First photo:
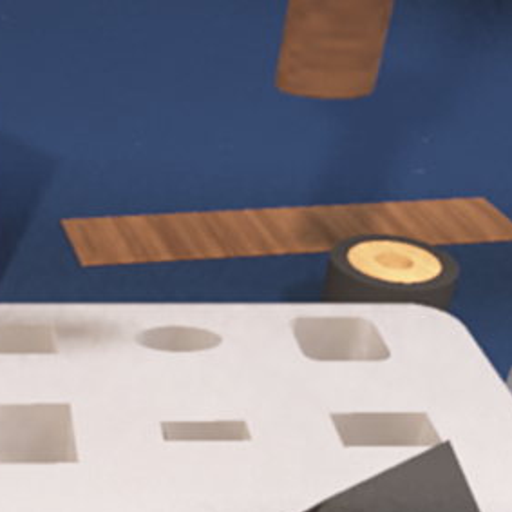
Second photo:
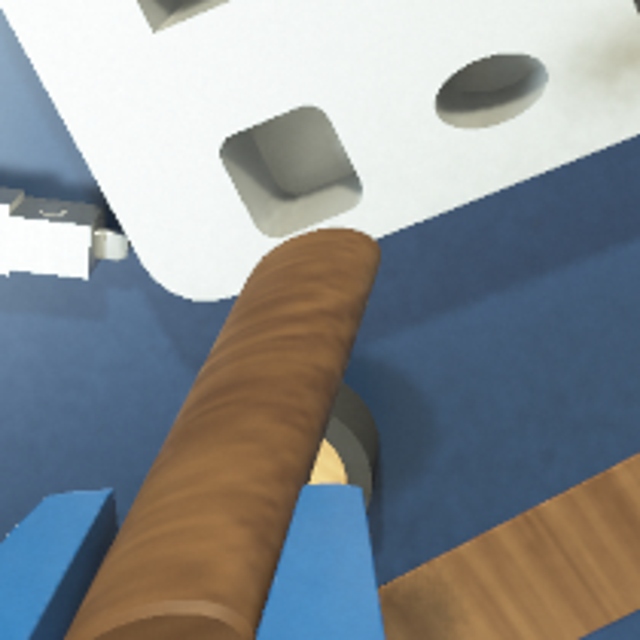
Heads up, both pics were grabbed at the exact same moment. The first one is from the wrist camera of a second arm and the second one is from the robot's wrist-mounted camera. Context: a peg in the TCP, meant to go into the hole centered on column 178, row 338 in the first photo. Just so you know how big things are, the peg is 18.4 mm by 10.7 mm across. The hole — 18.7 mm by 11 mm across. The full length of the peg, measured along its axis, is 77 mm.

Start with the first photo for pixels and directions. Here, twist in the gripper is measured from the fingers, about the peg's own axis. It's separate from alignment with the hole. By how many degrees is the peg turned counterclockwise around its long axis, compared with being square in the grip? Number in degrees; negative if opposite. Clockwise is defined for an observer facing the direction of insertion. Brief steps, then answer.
Across its leading end, its midline runs from (279, 89) to (367, 91)
Square in the fingers, that would run from (278, 83) to (369, 97)
So it's rolled about 24° counterclockwise
=> 24

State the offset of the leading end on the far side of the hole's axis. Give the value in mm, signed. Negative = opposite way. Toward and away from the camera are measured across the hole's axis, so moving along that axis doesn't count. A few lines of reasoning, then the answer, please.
The first photo: leading end at (323, 90), hole at (178, 338)
The second photo: leading end at (314, 270), hole at (491, 91)
Let g be the gap along the axis, d the offset away from the first photo's camera, and s the offset to the right in the first photo
s ≈ 21.0 mm
In the first photo it looks 46.6 mm out along the axis: 0.88 g + 0.48 d - 0.02 s = 46.6
In the second photo it looks 25.5 mm out along the axis: 0.3 g + 0.91 d + 0.28 s = 25.5
Solving: g = 50.8 mm, d = 4.8 mm
=> 4.8

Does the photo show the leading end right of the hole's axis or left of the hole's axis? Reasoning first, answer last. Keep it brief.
Leading end at (323, 90), hole at (178, 338)
Gap along the axis ≈ 51.2 mm
Pushed straight in, it lands at (279, 340)
Its miss has a component of 101.0 px right
Scale that way ≈ 4.82 px/mm
Offset = 101.0 / 4.82 = 21.0 mm
=> Right
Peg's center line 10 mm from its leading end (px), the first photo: (334, 32)
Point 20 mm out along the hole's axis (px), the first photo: (188, 249)
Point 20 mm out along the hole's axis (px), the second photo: (484, 132)
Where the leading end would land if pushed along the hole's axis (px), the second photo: (363, 138)

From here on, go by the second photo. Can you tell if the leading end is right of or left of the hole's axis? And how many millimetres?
Left, 17.2 mm

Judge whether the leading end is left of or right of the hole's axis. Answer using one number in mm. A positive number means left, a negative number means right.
17.2
